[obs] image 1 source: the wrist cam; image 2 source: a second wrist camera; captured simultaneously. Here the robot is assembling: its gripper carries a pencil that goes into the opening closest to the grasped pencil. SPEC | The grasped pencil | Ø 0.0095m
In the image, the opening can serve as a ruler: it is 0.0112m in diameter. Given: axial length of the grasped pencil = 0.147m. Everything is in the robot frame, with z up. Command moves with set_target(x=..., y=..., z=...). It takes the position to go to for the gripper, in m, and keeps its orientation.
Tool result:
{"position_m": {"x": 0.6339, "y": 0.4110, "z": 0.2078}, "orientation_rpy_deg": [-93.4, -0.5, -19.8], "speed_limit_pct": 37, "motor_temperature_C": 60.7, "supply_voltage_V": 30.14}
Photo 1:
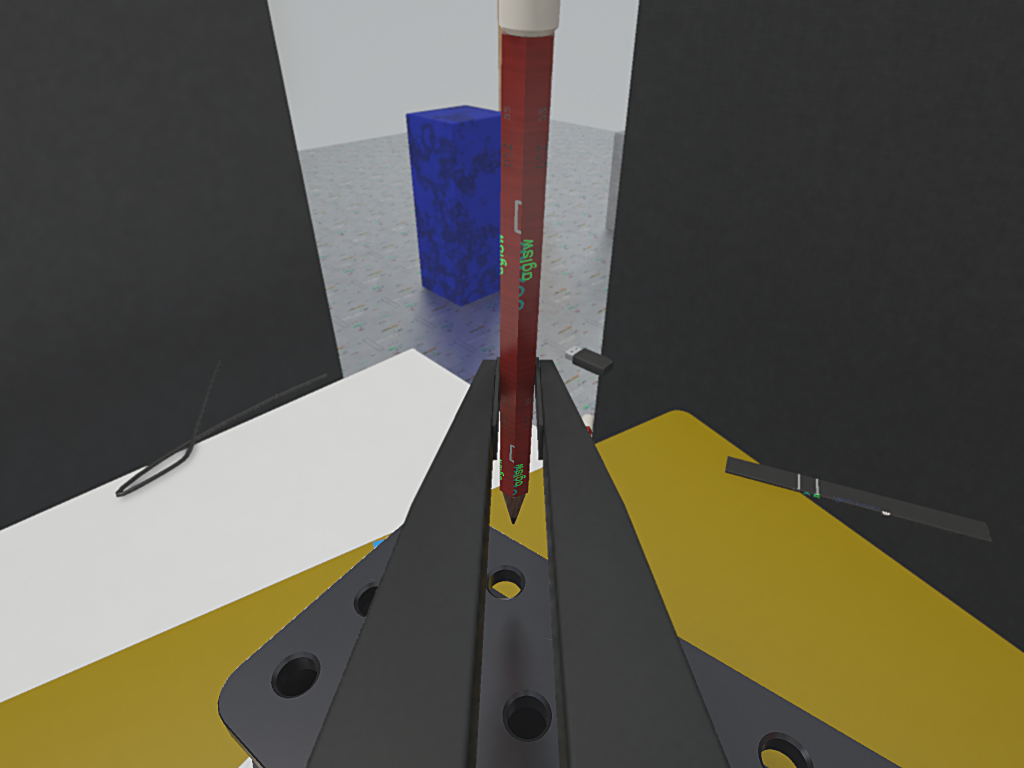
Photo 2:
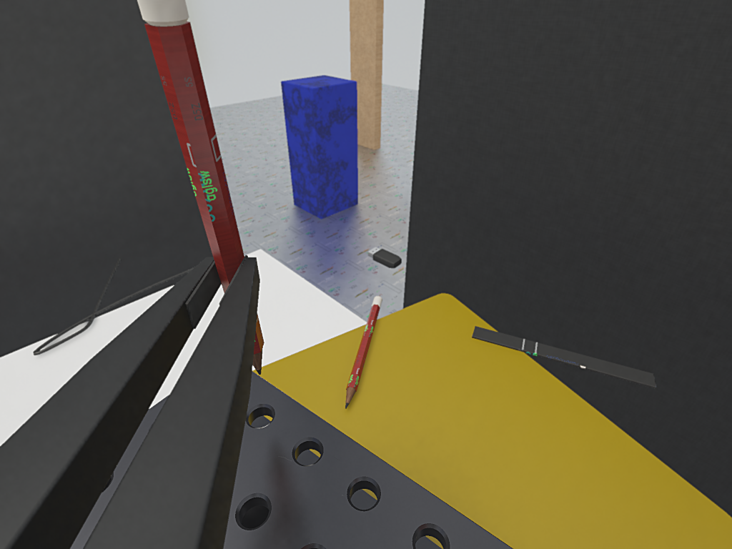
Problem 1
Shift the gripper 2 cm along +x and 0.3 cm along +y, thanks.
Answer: set_target(x=0.6539, y=0.4140, z=0.2078)
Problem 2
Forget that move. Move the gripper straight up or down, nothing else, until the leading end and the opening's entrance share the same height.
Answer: set_target(x=0.6339, y=0.4110, z=0.1831)
